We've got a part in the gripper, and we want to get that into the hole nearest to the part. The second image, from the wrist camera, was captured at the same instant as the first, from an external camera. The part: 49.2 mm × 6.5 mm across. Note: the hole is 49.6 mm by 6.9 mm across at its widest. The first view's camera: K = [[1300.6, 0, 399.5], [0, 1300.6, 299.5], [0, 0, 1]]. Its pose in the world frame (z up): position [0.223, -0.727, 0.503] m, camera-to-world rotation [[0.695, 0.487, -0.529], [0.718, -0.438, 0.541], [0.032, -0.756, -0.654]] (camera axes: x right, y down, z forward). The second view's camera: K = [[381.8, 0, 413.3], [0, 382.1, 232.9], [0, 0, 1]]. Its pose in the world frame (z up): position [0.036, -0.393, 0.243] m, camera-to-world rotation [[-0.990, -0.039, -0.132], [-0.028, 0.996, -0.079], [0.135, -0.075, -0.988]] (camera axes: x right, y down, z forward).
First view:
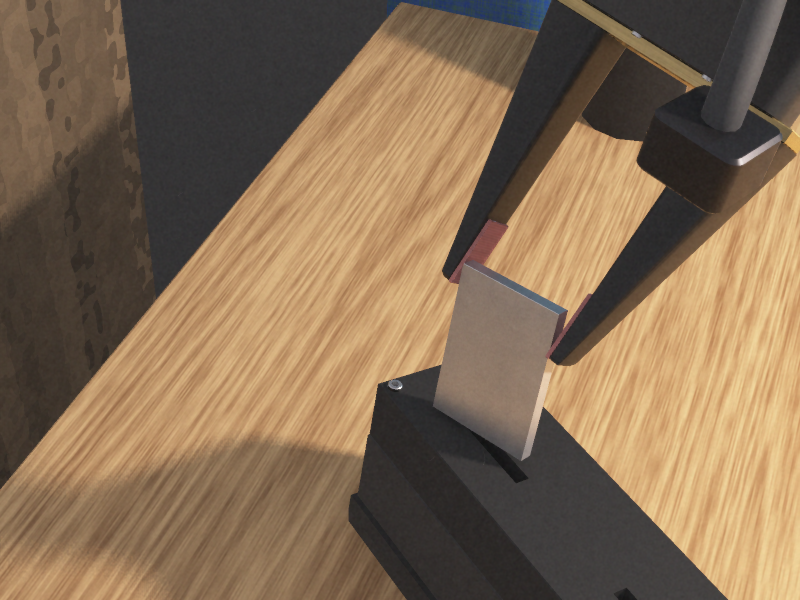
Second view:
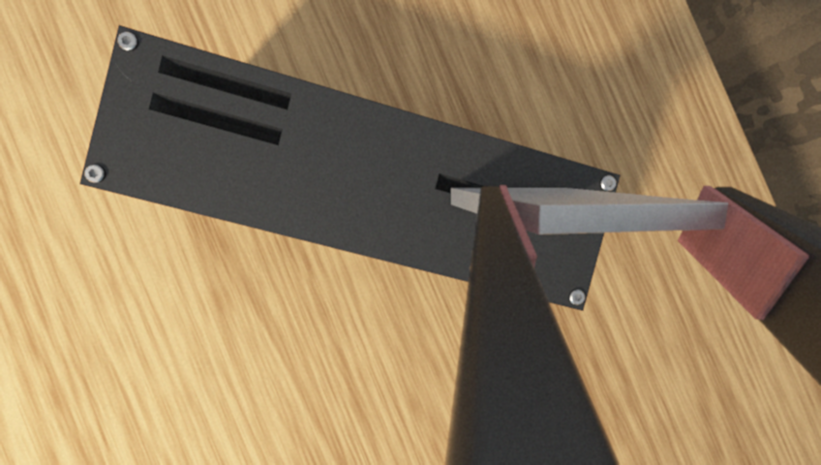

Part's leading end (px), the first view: [480, 430]
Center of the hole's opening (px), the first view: [489, 443]
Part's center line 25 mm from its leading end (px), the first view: [491, 382]
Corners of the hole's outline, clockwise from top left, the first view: [450, 409], [463, 405], [529, 478], [516, 483]
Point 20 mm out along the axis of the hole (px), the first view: [497, 408]
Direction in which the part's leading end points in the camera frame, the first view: [-0.16, 0.86, 0.48]
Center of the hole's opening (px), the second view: [492, 196]
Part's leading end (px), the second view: [508, 195]
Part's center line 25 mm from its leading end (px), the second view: [538, 201]
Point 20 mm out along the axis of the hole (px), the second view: [509, 194]
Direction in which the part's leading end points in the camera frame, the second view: [-0.18, -0.17, 0.97]
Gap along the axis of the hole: 3.4 mm
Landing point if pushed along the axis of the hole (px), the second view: [505, 196]
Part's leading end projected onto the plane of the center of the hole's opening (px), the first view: [478, 436]

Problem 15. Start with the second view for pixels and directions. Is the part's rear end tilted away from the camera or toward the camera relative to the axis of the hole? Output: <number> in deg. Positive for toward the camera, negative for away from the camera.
-3

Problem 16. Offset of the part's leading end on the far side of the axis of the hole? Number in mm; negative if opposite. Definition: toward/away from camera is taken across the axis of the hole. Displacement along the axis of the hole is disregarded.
5.5

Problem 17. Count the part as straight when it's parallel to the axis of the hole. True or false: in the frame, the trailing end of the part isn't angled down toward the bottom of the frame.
False

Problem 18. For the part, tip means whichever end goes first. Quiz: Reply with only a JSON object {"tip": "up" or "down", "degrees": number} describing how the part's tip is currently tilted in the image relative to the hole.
{"tip": "up", "degrees": 8}

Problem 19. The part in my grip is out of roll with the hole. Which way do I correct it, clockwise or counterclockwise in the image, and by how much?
Clockwise, by 16°.

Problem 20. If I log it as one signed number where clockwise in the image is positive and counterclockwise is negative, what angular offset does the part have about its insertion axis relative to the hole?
-16°

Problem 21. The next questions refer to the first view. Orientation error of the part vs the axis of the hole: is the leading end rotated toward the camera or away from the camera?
Toward
